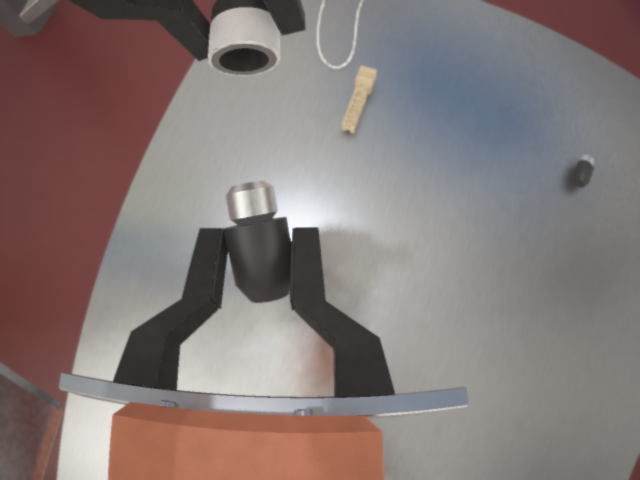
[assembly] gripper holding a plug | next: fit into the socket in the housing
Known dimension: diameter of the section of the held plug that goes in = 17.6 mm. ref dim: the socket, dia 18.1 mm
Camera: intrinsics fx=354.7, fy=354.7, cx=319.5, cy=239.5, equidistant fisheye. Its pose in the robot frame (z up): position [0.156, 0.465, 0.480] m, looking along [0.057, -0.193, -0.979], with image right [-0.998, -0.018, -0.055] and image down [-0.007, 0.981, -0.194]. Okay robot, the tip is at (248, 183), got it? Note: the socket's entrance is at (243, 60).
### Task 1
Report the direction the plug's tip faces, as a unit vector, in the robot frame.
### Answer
[0.17, -0.93, 0.32]

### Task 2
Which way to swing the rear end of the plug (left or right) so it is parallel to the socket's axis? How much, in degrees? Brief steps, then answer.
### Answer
Tip at (248, 183)
30 mm back along its center line: (263, 265)
If it were straight, that would be at (252, 268)
The difference has a component of 11.7 px right
At about 2.79 px/mm, that's 11.7 / 2.79 = 4.2 mm
Its rear end leans asin(4.2 / 30) = 8° that way, so its tip points left
Answer: left, 8°

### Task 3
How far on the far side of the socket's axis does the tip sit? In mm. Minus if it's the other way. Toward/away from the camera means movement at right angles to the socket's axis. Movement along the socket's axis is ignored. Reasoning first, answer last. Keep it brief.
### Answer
Tip at (248, 183), socket at (243, 60)
Gap along the axis ≈ 44.3 mm
Pushed straight in, it lands at (247, 71)
Its miss has a component of 11.4 px to the far side
Scale that way ≈ 1.24 px/mm
Offset = 11.4 / 1.24 = 9.2 mm
Answer: 9.2

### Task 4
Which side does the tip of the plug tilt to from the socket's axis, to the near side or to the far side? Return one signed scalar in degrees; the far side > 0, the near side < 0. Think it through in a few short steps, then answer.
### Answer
If it were straight, the plug would be seen about 80° from end-on
It's seen about 86° from end-on
Its rear end leans 86 - 80 = 6° to the far side, so its tip points to the near side
Answer: -6

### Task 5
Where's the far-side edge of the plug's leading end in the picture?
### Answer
(248, 184)

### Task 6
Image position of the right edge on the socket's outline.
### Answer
(268, 60)

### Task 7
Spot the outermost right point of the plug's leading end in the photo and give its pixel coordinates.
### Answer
(265, 180)

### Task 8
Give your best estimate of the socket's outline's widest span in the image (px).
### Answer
50 px

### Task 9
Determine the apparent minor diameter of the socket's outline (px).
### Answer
24 px

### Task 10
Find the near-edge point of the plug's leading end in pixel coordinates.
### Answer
(248, 182)

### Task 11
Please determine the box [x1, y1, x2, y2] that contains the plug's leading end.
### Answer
[231, 180, 265, 187]

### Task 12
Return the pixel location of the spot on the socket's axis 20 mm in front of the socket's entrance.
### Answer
(243, 110)

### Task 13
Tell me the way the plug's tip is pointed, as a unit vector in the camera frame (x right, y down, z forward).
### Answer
[-0.17, -0.98, -0.13]

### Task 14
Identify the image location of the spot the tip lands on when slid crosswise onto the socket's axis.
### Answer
(244, 179)
